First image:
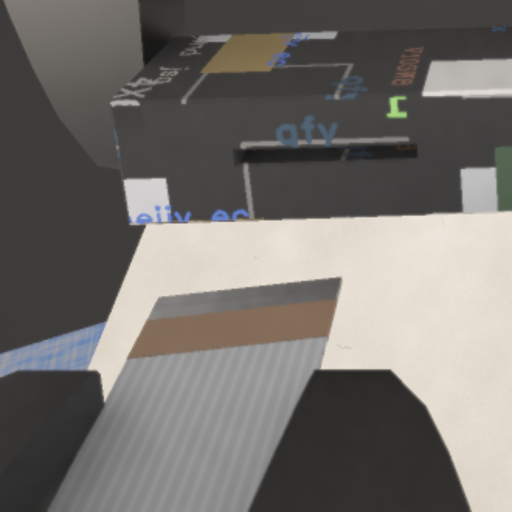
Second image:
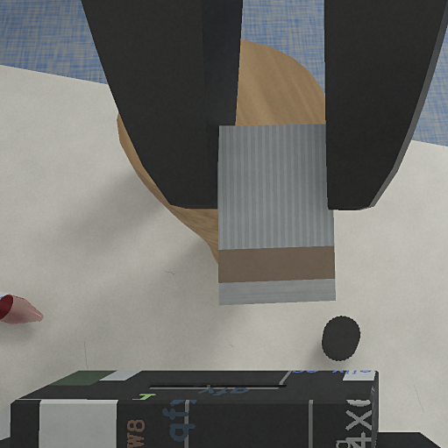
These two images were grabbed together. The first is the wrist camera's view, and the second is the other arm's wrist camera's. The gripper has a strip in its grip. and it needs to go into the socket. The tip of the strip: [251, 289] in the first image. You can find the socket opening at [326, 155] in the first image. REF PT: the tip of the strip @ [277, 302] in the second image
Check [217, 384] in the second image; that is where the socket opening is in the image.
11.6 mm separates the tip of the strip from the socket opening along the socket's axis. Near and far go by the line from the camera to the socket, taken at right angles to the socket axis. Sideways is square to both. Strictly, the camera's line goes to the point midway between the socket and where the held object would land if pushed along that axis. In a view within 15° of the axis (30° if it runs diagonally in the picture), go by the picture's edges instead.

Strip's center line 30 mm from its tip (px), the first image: [165, 510]
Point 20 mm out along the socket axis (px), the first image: [286, 245]
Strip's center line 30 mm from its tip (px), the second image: [275, 139]
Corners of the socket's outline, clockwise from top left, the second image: [146, 386], [151, 383], [287, 383], [284, 386]
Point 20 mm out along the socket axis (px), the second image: [218, 261]
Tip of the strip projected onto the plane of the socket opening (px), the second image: [277, 367]
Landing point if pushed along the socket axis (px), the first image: [277, 234]
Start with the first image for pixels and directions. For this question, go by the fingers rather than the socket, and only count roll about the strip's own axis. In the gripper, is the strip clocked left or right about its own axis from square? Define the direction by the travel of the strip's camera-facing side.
Left
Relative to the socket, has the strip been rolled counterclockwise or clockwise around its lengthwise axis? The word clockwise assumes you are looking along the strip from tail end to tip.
Counterclockwise
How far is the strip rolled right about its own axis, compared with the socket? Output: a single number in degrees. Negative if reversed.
-4
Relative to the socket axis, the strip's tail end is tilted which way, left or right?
Right
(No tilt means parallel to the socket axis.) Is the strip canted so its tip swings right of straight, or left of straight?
Left
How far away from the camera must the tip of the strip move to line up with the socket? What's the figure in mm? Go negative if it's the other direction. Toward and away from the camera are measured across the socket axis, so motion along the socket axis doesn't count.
-12.8
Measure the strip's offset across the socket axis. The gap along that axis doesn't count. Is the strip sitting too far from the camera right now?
Yes
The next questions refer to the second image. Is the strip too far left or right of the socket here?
right
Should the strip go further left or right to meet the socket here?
left
